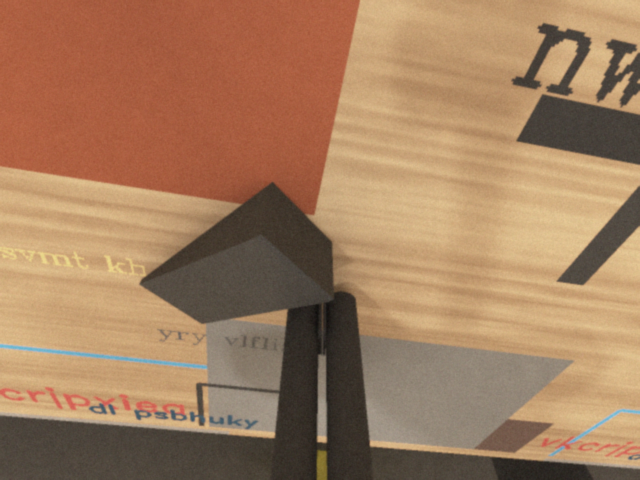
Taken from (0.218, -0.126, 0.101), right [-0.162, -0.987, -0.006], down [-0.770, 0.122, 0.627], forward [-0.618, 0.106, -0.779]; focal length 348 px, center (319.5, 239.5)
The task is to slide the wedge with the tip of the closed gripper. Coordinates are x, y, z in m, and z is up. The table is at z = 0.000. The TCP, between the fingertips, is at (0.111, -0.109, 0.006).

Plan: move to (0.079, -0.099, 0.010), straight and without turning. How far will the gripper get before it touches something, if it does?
All the way
